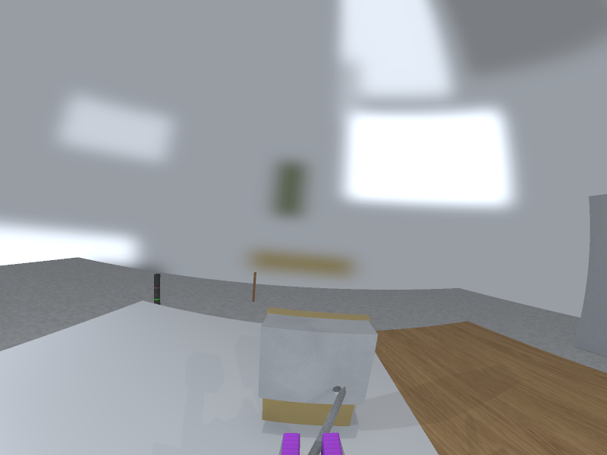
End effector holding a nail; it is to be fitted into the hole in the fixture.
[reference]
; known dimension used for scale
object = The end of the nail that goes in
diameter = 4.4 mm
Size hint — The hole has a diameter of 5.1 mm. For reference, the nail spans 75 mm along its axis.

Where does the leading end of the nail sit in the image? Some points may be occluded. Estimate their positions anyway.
(344, 386)
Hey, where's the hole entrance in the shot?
(337, 390)
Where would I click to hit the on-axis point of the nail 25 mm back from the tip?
(334, 411)
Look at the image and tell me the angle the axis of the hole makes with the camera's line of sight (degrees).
35.3
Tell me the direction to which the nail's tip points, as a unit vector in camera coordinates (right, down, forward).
[0.36, 0.01, 0.93]
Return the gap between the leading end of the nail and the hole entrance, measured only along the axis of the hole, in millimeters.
8.4
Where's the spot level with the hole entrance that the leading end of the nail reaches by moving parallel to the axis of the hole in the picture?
(343, 379)
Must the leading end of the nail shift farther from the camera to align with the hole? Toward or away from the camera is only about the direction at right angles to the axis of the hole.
Yes
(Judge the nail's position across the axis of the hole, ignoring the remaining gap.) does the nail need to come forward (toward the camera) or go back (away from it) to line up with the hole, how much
back, 7.3 mm
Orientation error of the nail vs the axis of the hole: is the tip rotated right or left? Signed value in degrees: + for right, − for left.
19.4
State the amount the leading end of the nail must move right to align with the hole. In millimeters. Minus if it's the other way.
-5.1
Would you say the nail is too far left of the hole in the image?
No
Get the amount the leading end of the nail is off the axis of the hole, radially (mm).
8.9
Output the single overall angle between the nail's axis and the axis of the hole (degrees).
19.5
